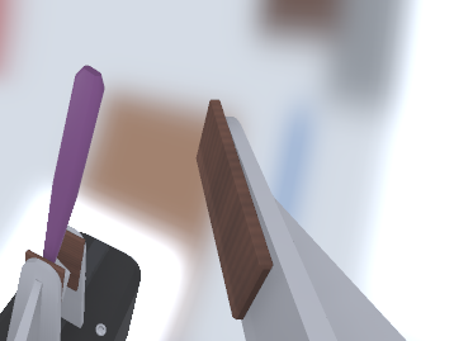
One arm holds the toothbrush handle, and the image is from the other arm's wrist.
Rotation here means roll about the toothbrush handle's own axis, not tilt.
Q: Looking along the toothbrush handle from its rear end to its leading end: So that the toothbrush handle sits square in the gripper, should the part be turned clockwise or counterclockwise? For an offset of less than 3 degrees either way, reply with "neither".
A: clockwise

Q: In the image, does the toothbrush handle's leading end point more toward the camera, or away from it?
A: toward
